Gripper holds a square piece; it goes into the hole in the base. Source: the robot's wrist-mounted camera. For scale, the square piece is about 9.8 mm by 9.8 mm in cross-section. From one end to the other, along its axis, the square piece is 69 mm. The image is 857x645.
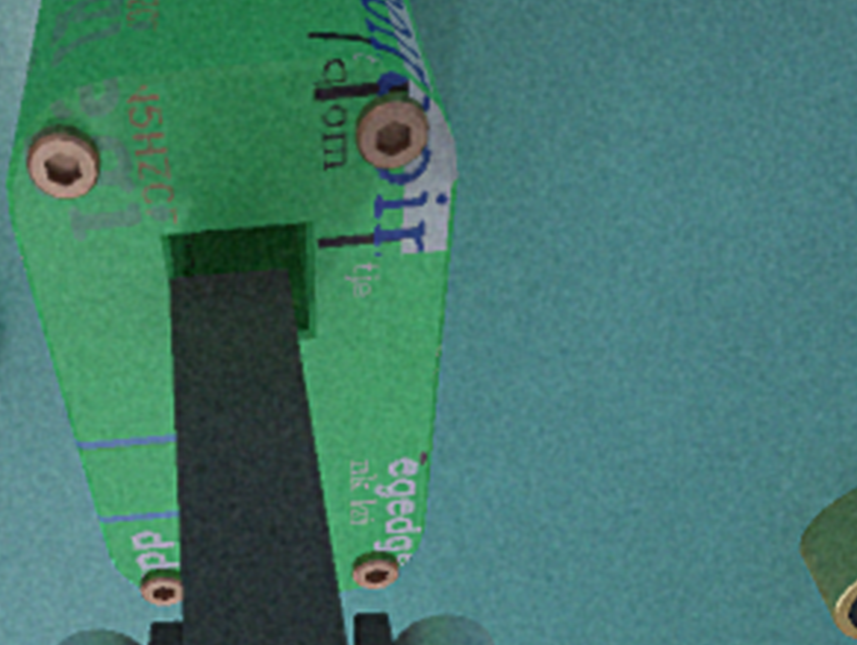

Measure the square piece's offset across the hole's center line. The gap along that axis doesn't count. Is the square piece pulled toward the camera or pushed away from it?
pushed
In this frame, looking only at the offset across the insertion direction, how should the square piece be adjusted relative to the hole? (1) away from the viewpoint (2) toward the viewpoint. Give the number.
2
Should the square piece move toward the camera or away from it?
toward
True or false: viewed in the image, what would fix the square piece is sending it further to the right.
True
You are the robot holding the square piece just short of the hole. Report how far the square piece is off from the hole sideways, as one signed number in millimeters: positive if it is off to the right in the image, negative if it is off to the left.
-1.1 mm
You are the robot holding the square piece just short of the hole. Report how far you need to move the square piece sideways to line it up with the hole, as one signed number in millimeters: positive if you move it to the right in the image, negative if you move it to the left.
+1.1 mm
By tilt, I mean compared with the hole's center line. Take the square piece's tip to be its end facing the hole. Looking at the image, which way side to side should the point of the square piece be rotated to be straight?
Right
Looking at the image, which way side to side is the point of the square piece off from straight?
Left
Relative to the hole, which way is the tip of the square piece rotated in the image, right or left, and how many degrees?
Left, 2 degrees
